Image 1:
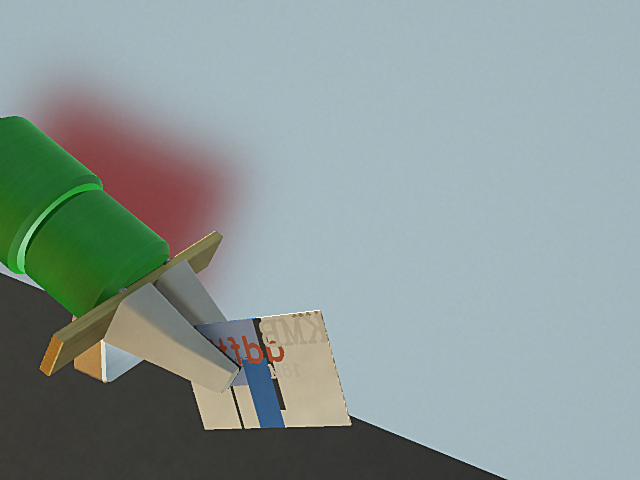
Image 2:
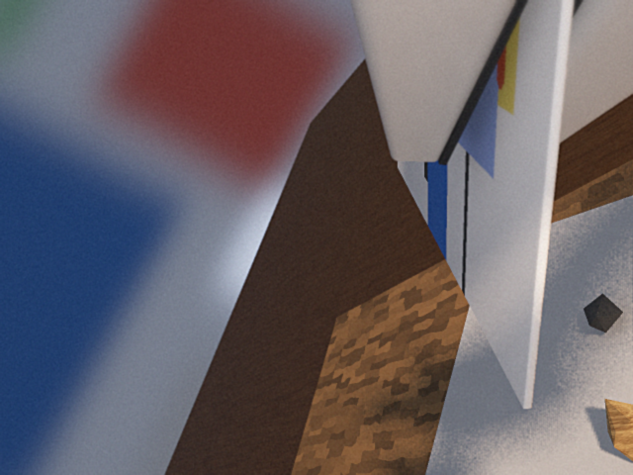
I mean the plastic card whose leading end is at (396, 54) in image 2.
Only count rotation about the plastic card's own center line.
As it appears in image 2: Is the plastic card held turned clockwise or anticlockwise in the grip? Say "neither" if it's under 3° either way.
Anticlockwise

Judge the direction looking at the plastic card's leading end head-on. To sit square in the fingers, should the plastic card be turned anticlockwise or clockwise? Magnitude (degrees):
7° anticlockwise

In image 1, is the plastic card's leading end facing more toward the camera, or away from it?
Toward

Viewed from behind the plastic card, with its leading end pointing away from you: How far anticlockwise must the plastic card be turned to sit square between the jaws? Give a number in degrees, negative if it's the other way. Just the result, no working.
-7

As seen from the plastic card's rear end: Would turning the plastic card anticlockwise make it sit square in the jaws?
No
